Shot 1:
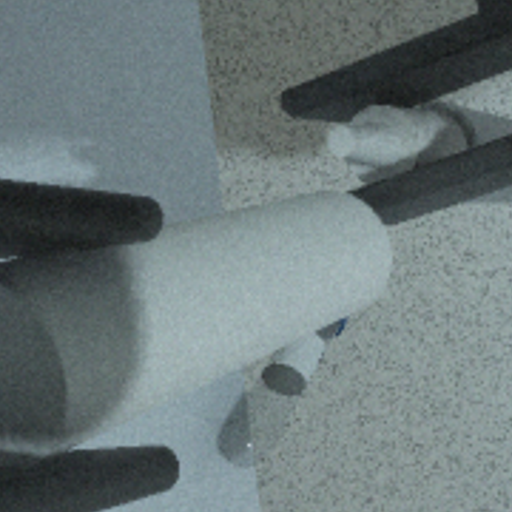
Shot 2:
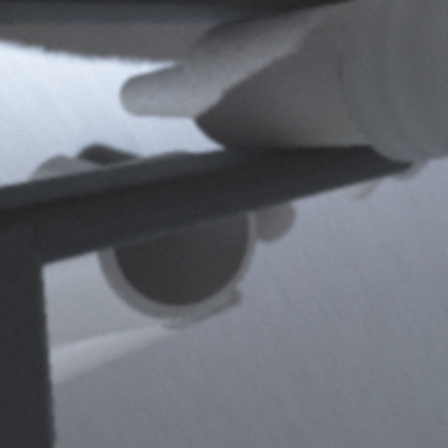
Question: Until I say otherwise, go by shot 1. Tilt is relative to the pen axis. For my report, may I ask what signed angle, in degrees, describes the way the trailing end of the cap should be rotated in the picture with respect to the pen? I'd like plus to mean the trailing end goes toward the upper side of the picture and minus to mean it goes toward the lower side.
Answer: +7.6°
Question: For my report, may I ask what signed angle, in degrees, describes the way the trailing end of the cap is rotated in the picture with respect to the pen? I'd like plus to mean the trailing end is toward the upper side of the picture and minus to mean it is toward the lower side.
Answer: -7.6°
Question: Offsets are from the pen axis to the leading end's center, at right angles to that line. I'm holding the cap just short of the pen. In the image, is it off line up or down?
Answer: down
